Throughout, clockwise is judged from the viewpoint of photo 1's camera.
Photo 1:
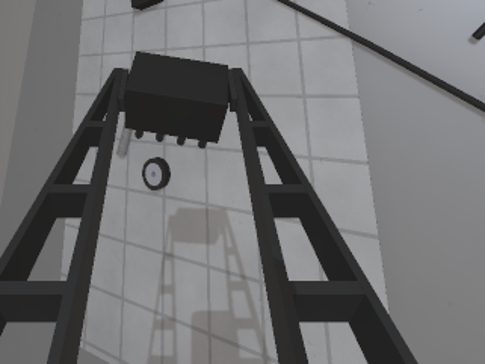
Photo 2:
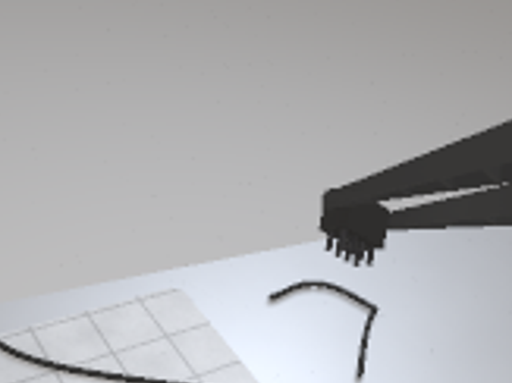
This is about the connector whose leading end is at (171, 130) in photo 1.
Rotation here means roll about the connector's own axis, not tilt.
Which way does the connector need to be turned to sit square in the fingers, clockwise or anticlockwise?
anticlockwise
